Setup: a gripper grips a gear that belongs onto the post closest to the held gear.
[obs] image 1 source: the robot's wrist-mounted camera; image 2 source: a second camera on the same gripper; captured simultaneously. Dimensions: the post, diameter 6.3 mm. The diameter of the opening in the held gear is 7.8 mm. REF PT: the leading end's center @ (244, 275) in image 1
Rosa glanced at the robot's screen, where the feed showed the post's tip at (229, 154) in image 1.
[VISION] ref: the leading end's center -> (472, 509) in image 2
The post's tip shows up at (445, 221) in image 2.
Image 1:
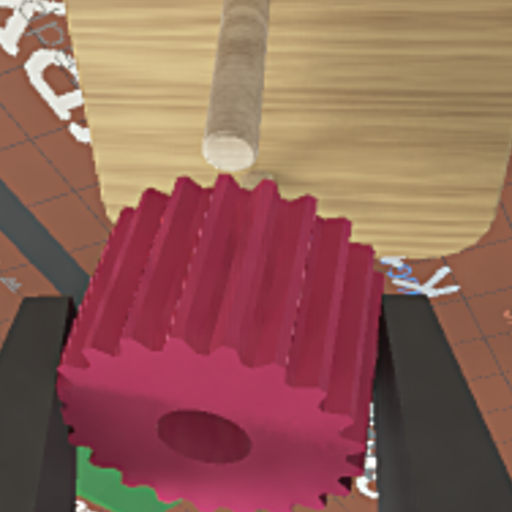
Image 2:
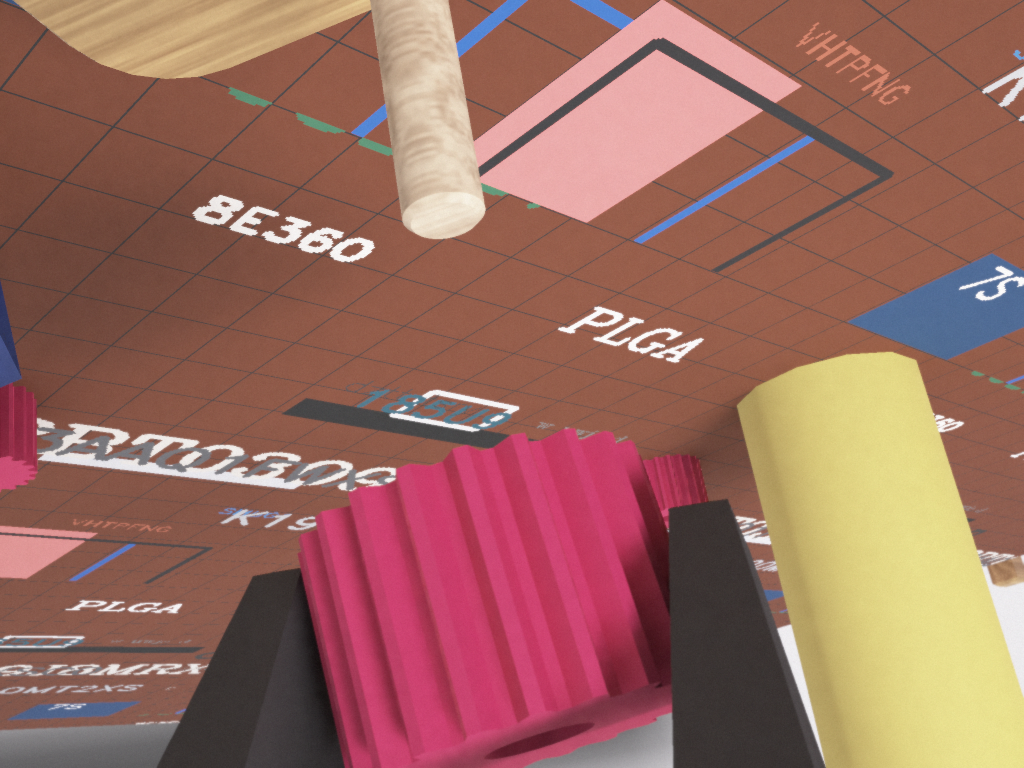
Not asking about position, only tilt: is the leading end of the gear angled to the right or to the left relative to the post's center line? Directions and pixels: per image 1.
Right
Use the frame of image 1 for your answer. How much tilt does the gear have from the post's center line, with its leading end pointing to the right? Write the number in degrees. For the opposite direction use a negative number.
7
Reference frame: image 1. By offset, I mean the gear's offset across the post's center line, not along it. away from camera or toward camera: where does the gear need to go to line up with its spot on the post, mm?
away from camera, 5 mm
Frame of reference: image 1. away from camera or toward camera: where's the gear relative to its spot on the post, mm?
toward camera, 5 mm
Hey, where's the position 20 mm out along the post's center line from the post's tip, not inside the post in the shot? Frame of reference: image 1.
(214, 296)
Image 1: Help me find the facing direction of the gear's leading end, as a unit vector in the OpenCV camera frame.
[0.19, -0.68, 0.71]
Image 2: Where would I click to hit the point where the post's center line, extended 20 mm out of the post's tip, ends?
(485, 471)
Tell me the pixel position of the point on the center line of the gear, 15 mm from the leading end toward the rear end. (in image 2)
(531, 712)
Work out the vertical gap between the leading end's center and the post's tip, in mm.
21 mm
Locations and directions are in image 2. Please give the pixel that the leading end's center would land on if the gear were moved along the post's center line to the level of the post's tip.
(433, 258)
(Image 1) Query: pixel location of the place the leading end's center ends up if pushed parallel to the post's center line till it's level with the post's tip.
(256, 124)
